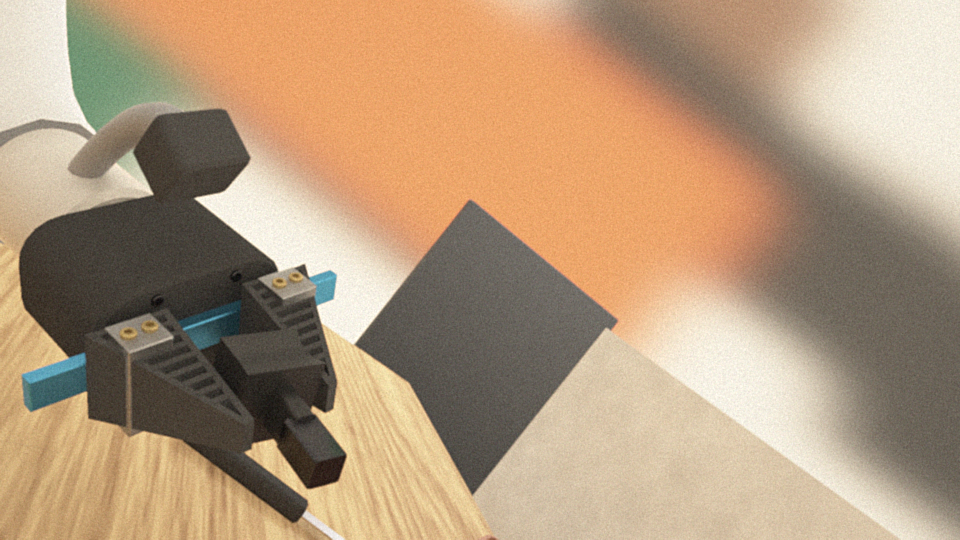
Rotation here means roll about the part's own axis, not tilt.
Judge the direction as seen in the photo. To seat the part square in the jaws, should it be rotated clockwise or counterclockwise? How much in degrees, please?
Counterclockwise, 9 deg
